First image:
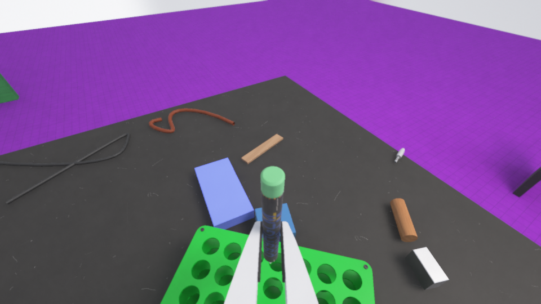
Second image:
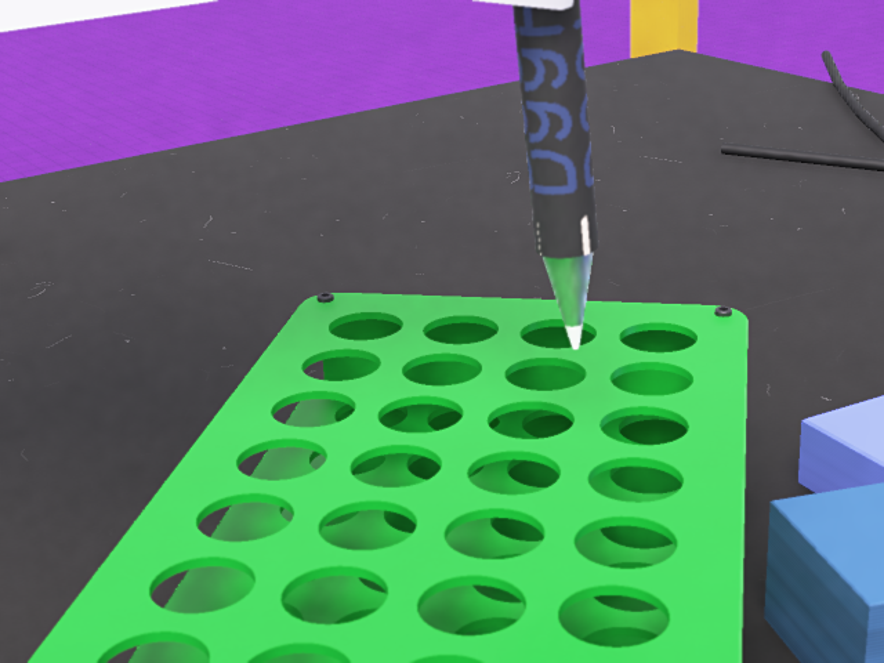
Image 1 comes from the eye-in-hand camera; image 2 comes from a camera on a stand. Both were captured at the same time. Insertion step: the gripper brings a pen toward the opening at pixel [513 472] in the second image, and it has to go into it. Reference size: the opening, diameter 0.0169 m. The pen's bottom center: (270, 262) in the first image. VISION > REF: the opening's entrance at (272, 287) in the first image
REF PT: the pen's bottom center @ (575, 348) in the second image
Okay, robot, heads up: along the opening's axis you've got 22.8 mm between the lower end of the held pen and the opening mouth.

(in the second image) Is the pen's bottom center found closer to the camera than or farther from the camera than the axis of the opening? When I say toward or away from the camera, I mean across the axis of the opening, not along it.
Farther
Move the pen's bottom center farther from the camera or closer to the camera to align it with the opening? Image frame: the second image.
Closer
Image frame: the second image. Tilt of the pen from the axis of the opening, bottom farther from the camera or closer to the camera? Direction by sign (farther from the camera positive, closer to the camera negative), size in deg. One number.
0
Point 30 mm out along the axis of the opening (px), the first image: (273, 274)
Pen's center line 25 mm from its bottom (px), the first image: (270, 251)
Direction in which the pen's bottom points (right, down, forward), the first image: [-0.01, 0.68, 0.74]
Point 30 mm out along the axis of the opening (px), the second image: (510, 318)
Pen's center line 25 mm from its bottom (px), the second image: (564, 213)
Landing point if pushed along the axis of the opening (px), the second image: (576, 463)
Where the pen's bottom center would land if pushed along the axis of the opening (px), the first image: (270, 273)
